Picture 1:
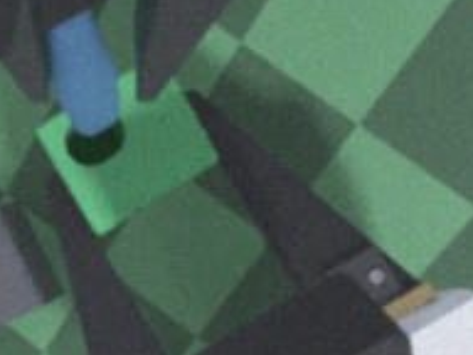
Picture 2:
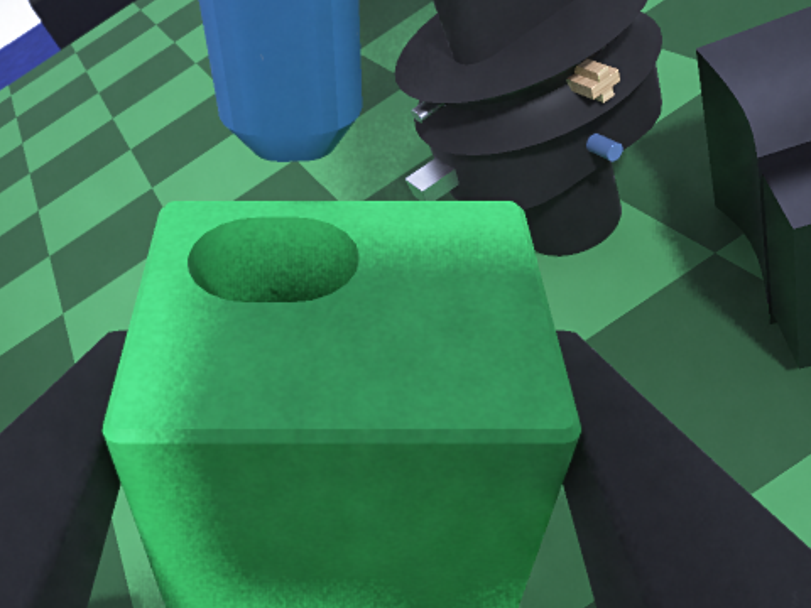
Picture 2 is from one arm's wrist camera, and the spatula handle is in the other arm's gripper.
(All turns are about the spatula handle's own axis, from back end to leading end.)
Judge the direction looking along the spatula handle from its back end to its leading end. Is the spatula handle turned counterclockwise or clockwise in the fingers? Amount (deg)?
counterclockwise, 27°
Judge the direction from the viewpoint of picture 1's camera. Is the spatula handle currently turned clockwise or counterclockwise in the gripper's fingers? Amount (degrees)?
counterclockwise, 27°
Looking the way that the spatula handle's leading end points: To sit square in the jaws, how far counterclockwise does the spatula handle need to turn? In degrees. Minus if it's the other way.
-27
